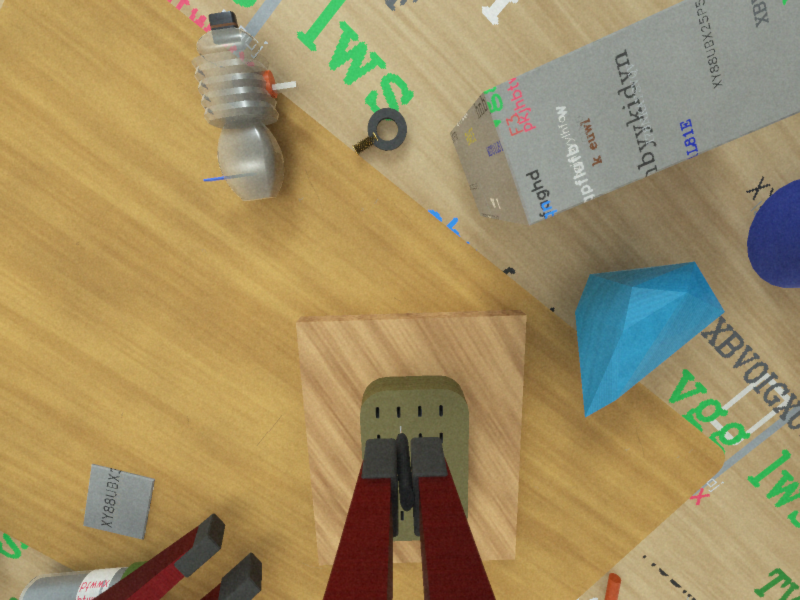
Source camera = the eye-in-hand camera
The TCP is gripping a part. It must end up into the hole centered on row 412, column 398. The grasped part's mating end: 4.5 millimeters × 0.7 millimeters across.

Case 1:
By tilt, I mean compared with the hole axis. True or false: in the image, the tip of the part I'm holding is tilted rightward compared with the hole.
False
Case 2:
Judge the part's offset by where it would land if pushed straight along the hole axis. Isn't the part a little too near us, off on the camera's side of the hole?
Yes
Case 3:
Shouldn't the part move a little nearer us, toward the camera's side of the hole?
No
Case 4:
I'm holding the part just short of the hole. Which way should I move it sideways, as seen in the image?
Left.
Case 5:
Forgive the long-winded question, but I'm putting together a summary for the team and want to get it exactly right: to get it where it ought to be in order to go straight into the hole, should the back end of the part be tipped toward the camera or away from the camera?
Away
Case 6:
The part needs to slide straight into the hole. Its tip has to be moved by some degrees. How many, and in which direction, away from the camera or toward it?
5 degrees, toward the camera.
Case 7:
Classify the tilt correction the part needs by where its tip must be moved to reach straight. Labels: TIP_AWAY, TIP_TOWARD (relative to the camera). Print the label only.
TIP_TOWARD
